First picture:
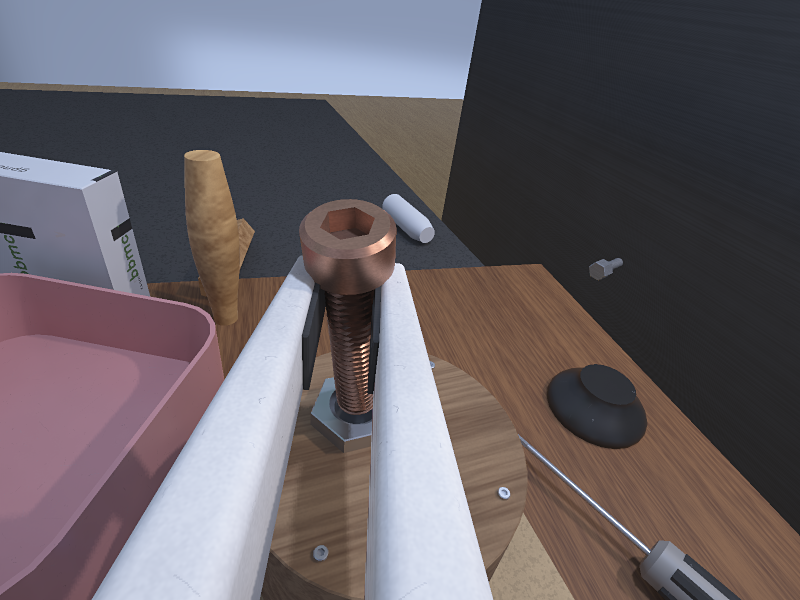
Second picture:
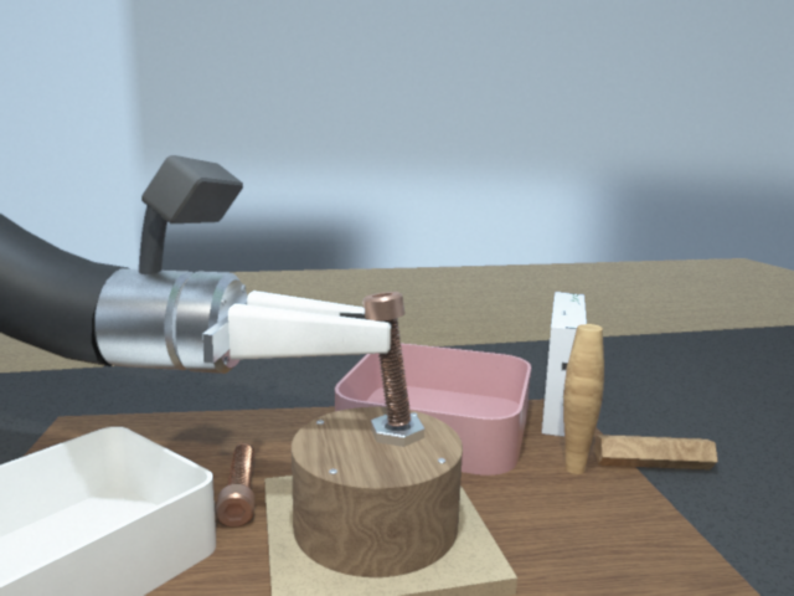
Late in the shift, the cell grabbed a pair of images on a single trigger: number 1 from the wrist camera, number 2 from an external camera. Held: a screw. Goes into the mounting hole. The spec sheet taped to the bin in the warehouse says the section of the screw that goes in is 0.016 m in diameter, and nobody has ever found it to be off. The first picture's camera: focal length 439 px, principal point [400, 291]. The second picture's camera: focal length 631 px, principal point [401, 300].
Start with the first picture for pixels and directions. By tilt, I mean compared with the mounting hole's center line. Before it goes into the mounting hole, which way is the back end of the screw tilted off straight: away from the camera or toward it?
The back end is tilted 9° toward the camera.
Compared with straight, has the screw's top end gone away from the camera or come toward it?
Toward
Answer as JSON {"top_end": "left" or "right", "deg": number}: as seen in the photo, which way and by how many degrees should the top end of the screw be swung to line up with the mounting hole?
{"top_end": "right", "deg": 4}
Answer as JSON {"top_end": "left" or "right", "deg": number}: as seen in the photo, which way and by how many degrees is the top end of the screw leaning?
{"top_end": "left", "deg": 4}
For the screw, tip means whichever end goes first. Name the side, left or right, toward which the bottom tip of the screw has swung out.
right
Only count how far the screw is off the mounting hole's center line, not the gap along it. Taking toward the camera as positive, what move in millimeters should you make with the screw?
1.2 mm
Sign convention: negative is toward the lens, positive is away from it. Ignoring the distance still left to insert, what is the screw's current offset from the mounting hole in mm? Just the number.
1.2
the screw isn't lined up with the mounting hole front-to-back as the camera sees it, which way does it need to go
forward, toward the camera
